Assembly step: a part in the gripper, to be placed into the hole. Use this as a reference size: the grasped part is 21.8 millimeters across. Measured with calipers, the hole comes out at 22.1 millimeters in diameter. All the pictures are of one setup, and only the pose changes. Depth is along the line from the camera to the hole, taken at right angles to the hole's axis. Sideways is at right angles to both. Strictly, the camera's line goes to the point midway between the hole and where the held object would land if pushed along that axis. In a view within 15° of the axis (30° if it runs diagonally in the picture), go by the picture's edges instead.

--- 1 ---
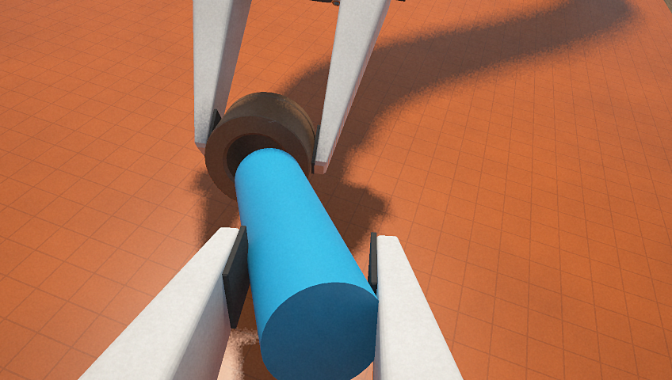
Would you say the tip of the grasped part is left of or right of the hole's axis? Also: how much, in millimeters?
6 mm right

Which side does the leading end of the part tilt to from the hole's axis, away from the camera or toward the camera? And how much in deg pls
17° away

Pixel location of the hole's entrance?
(256, 164)

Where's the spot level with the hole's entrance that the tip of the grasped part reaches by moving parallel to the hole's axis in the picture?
(276, 160)

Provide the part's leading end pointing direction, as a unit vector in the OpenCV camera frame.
[-0.25, -0.35, 0.90]

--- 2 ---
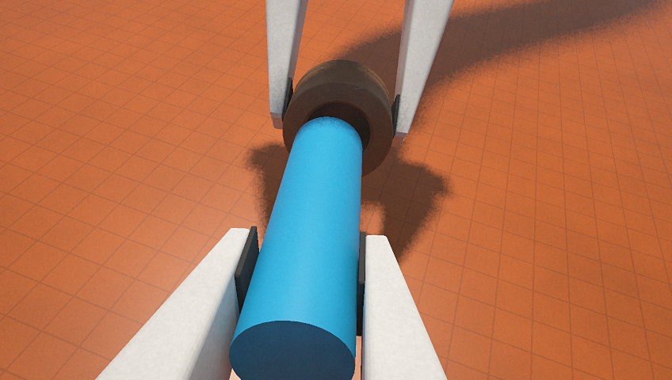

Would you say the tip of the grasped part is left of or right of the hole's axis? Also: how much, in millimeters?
2 mm left

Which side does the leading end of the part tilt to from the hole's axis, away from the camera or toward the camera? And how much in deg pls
0°

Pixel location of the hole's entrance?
(337, 135)

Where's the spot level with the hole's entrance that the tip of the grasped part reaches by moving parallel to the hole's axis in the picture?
(330, 134)

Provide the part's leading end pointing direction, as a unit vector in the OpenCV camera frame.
[0.07, -0.54, 0.84]

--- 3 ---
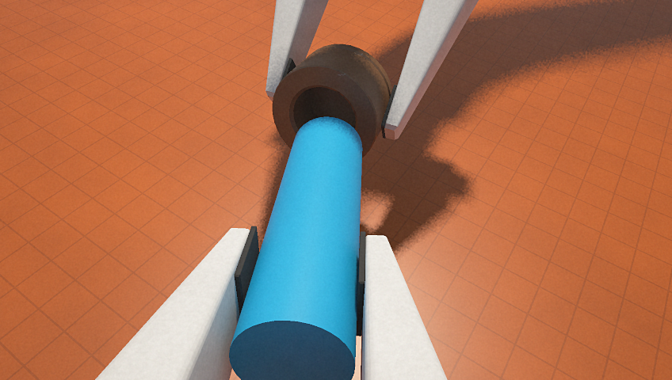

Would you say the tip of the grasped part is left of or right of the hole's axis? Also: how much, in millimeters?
7 mm right

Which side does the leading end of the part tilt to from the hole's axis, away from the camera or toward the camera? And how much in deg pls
10° away

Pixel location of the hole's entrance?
(322, 120)

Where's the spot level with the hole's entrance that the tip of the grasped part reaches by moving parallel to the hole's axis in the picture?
(338, 133)

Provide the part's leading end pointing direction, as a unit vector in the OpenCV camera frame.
[0.07, -0.54, 0.84]

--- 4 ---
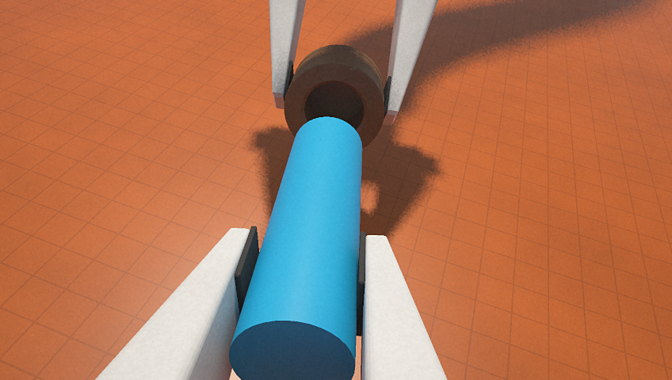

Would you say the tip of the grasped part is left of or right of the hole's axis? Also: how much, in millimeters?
0 mm

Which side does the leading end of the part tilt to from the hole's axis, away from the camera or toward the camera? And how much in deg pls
0°

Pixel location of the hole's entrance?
(333, 112)

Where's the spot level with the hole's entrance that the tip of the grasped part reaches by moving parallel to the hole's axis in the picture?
(333, 112)

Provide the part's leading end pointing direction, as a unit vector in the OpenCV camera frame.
[0.07, -0.54, 0.84]

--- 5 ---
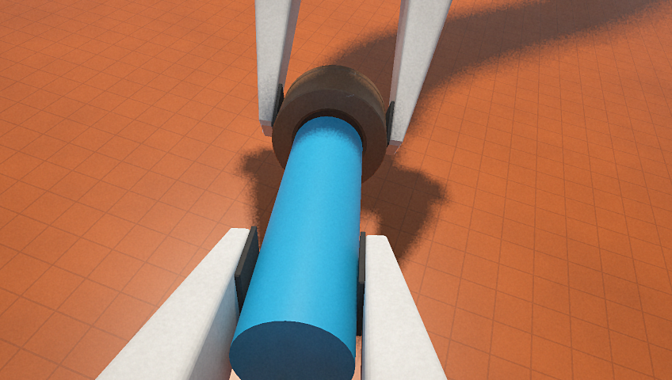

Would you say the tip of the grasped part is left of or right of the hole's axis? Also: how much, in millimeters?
0 mm

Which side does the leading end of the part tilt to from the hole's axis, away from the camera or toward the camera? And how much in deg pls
0°

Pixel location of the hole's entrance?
(328, 143)

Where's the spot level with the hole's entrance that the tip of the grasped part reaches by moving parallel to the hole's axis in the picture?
(328, 143)

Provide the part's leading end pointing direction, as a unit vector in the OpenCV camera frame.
[0.07, -0.54, 0.84]

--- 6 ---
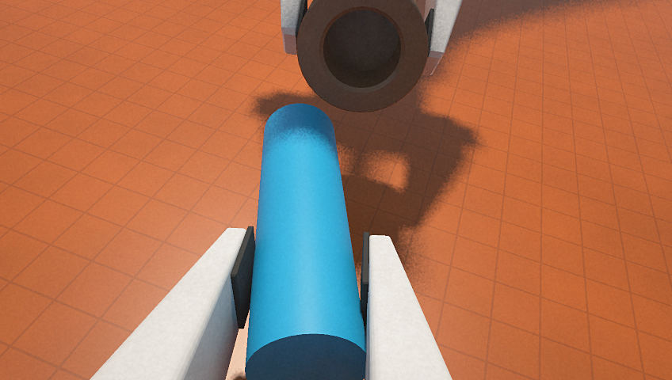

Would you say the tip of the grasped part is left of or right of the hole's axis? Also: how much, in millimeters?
13 mm left

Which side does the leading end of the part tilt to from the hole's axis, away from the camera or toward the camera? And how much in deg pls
4° toward

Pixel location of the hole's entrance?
(361, 51)

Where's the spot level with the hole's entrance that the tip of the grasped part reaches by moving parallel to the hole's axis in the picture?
(300, 131)

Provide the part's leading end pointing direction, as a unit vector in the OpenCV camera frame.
[-0.08, -0.61, 0.78]

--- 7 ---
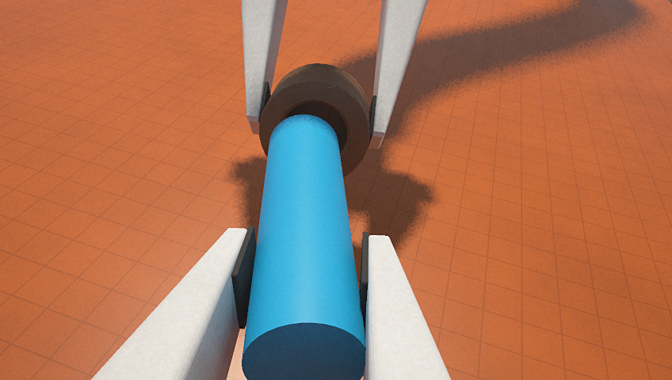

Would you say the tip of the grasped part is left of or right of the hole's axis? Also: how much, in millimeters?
2 mm left

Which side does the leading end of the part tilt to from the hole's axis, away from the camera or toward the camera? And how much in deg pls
4° toward

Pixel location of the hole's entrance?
(314, 135)

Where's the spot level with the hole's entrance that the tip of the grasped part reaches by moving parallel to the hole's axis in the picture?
(307, 134)

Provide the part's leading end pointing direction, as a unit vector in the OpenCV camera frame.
[-0.06, -0.55, 0.83]
